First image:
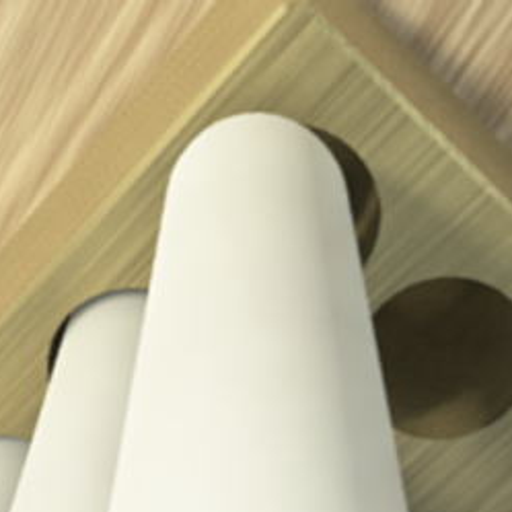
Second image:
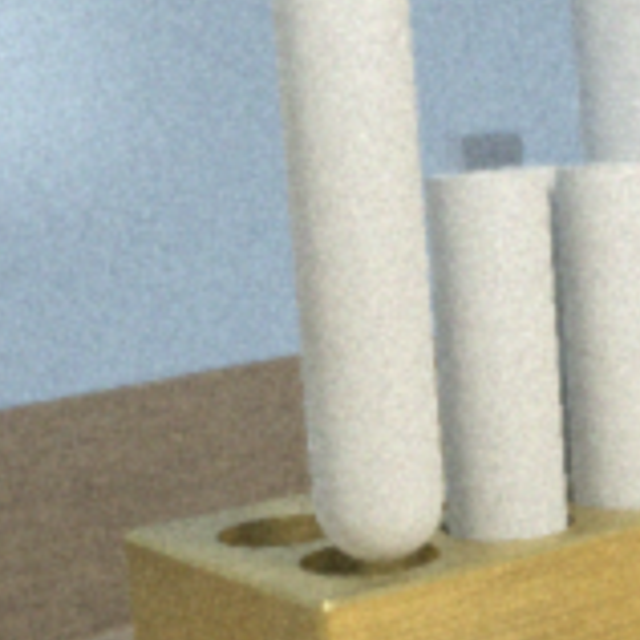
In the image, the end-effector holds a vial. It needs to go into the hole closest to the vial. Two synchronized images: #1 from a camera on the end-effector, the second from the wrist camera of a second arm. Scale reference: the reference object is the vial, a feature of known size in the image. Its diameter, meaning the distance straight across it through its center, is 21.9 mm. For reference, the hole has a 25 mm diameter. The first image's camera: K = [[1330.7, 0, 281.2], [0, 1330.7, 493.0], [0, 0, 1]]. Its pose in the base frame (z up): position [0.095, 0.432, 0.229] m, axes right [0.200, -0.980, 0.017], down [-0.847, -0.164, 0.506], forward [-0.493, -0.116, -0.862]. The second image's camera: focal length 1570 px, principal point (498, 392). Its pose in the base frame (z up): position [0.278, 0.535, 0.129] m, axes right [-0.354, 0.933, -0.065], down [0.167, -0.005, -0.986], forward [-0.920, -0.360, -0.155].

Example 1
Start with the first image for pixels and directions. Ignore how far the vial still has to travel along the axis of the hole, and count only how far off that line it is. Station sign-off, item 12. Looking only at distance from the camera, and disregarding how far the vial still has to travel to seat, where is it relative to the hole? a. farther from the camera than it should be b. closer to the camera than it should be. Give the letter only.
b
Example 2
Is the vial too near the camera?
Yes
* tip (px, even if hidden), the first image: (257, 180)
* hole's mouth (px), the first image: (286, 218)
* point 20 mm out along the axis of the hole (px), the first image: (289, 273)
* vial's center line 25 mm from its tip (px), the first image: (257, 248)
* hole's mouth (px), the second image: (370, 557)
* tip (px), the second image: (383, 558)
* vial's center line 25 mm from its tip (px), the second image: (371, 413)
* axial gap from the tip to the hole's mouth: 1.2 mm
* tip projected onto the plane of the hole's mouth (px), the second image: (383, 565)
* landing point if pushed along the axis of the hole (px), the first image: (257, 177)
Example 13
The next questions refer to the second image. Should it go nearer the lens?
No
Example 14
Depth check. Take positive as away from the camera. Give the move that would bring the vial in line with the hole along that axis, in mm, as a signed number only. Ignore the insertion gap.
+6.2
